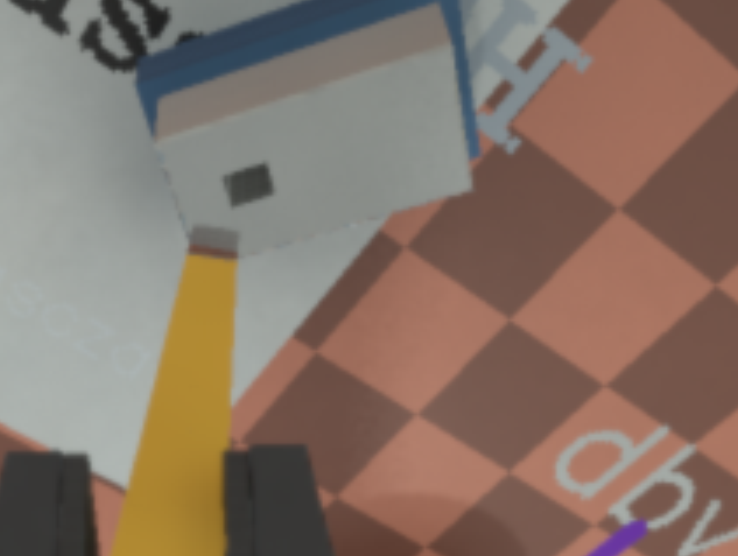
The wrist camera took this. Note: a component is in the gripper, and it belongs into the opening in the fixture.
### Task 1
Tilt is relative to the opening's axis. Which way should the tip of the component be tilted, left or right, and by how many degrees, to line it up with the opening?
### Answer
Left, 3 degrees
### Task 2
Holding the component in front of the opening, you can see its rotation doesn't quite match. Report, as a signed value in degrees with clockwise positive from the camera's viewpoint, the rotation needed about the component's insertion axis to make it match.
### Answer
-25 degrees
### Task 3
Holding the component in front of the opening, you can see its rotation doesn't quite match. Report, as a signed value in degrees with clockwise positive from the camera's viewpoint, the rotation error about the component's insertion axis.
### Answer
+25 degrees
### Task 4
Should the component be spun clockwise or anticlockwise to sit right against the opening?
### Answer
anticlockwise
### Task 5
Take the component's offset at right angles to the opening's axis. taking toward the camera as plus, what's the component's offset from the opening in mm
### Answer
+1.3 mm
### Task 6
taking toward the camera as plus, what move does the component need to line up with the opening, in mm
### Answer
-1.3 mm
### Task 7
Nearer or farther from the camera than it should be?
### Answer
nearer
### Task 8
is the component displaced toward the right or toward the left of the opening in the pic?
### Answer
toward the left
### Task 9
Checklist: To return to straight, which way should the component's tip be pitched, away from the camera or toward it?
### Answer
The tip should be pitched 5° toward the camera.
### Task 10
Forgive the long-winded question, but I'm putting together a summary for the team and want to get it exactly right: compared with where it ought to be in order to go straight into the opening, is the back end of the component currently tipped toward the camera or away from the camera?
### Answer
Toward
